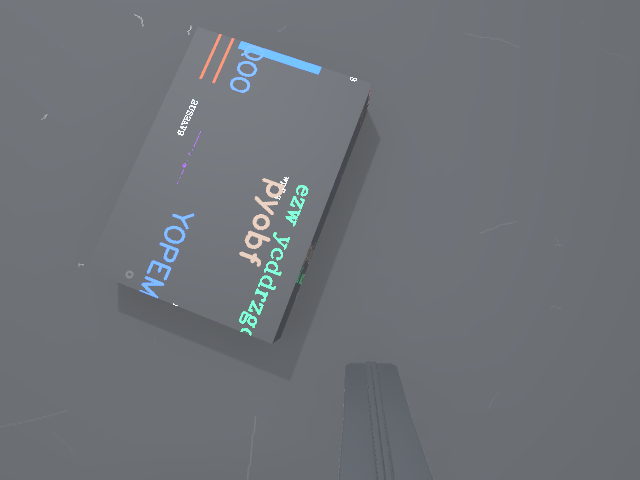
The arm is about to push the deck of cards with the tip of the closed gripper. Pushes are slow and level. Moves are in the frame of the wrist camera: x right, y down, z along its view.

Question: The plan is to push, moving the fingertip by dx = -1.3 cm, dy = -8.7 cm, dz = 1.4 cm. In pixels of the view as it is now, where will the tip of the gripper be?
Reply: (322, 81)

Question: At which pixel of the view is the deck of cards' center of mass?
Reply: (239, 182)

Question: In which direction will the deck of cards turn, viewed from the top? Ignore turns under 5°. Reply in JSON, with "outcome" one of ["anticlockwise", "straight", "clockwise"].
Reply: {"outcome": "anticlockwise"}
